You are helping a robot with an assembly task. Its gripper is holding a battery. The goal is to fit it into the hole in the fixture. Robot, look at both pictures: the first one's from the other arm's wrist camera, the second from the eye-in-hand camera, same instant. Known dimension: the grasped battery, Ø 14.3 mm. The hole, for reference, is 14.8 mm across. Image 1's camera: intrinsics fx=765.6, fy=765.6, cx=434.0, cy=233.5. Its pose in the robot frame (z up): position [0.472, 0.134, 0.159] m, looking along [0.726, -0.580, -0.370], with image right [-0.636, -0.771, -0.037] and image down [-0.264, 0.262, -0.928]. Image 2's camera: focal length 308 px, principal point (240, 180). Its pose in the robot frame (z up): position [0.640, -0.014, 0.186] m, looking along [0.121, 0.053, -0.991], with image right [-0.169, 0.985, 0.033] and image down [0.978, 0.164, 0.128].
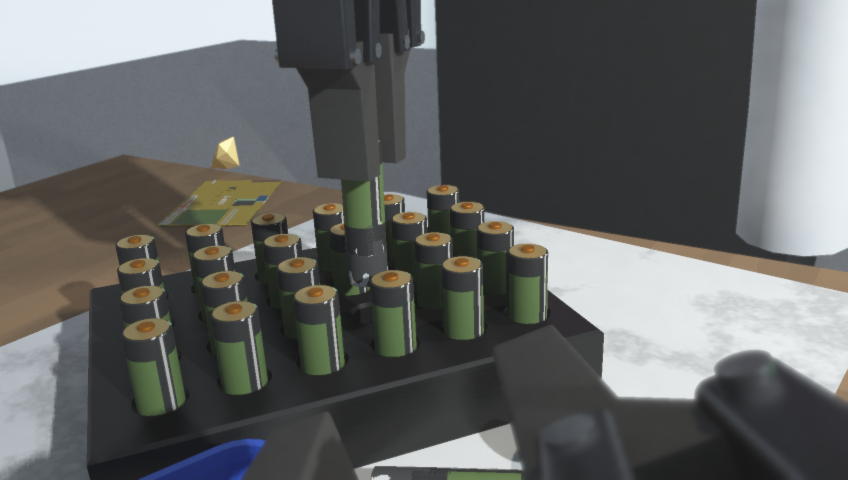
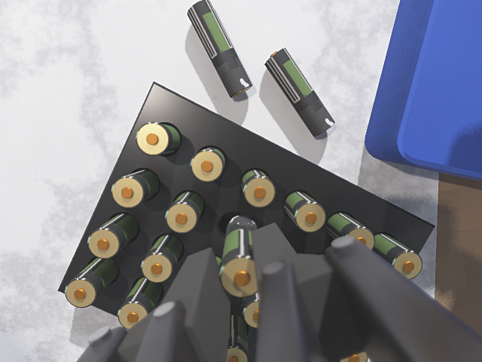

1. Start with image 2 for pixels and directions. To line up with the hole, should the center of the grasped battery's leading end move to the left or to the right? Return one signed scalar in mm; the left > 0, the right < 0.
4.1
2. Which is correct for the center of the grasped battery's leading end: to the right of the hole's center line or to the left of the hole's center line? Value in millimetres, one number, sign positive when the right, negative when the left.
4.1
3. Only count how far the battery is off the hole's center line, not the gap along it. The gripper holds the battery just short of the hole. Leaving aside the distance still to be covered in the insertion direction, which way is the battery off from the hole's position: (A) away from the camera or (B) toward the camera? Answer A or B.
B
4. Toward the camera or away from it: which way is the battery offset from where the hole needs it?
Toward
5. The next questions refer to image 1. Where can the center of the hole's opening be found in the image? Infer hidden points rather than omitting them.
(372, 312)
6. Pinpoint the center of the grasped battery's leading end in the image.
(368, 279)
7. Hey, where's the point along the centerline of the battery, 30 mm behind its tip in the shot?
(363, 199)
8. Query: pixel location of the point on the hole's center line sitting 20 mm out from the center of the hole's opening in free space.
(368, 263)
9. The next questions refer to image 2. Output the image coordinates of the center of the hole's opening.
(233, 227)
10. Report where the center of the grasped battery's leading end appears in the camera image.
(241, 229)
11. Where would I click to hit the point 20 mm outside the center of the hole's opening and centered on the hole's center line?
(233, 239)
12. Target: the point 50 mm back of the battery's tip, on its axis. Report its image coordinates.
(242, 277)
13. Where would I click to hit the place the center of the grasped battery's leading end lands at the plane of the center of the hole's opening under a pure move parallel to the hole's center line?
(240, 221)
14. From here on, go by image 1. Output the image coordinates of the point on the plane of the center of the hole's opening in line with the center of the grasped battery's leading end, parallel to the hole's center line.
(371, 318)
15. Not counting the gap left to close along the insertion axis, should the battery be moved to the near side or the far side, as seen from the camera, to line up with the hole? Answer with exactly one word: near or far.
far
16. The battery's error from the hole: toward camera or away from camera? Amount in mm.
Toward camera, 5.1 mm.
